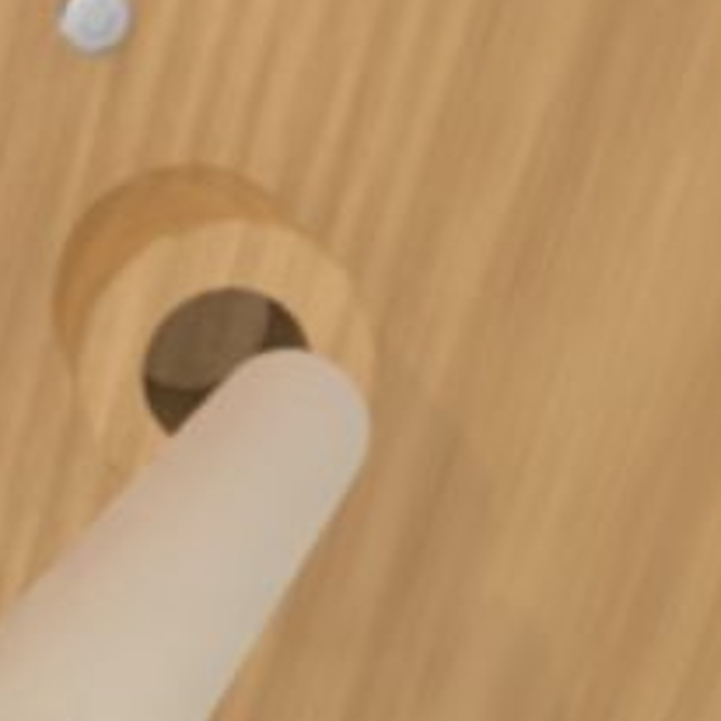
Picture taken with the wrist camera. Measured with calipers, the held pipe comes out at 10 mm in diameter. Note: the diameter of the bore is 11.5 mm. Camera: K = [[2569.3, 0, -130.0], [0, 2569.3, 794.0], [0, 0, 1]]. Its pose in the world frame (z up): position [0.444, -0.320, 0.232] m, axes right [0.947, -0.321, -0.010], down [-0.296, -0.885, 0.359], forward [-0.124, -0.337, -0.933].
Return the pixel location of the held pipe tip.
[288, 429]
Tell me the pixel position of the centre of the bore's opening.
[227, 373]
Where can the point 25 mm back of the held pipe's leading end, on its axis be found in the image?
[214, 527]
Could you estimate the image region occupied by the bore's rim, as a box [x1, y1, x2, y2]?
[142, 287, 312, 456]
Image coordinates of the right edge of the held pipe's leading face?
[369, 435]
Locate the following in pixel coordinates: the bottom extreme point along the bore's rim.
[223, 456]
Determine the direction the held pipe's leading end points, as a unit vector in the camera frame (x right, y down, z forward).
[0.30, -0.34, 0.89]
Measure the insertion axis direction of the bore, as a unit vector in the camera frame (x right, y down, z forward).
[0.01, -0.36, 0.93]
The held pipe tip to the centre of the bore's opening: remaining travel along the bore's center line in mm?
Can't tell exactly from nearly end-on: roughly 5 to 24 mm. A side view would settle it.
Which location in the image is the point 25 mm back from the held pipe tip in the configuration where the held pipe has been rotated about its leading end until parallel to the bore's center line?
[355, 535]
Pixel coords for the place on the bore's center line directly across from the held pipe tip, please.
[252, 416]
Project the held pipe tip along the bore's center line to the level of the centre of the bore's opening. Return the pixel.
[261, 386]
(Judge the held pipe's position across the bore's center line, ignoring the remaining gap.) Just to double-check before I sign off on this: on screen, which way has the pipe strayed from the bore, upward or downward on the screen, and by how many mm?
Downward, 0.9 mm
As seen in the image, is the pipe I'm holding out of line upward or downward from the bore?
downward
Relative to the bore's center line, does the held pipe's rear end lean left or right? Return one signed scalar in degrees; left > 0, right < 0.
+17
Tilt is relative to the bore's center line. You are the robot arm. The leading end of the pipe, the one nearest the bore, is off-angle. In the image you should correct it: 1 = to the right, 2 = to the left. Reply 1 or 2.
2
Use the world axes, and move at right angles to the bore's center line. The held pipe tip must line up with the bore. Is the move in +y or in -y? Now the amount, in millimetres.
1.6 mm +y
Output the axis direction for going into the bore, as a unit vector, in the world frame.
[0.00, 0.00, -1.00]
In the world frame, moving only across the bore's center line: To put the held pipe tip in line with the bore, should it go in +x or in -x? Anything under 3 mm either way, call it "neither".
neither
